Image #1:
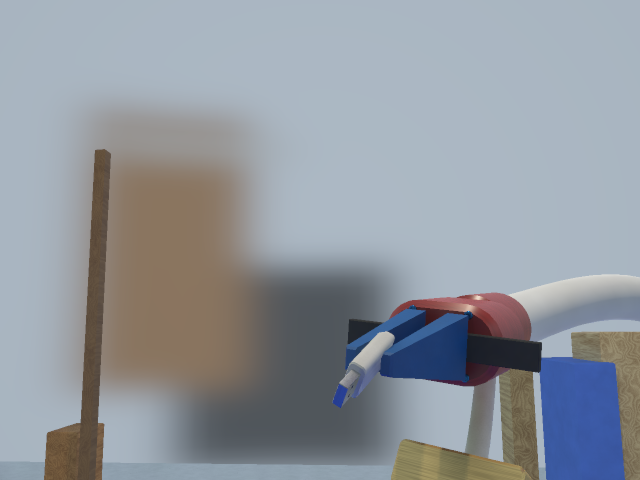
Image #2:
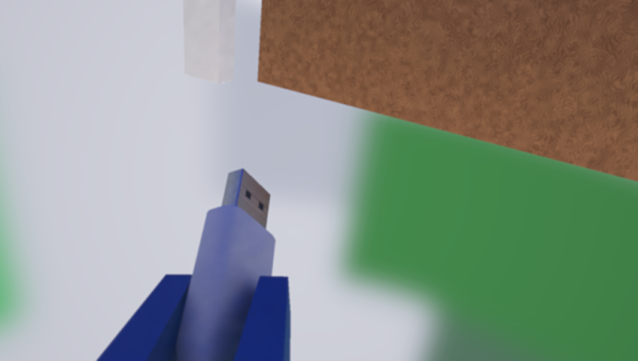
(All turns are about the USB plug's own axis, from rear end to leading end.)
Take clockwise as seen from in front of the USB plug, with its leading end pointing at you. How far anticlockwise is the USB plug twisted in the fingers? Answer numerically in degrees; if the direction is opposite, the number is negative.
-26

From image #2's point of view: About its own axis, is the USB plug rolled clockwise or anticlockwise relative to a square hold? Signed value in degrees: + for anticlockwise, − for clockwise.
26

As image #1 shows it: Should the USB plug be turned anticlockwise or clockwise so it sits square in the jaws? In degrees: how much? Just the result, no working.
26° anticlockwise
